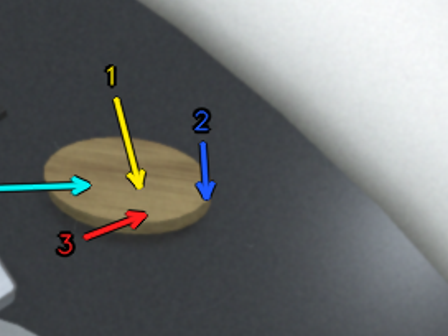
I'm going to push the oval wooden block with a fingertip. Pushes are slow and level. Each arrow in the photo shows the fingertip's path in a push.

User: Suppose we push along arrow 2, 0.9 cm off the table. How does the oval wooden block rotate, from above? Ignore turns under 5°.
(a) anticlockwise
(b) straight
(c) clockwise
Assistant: c
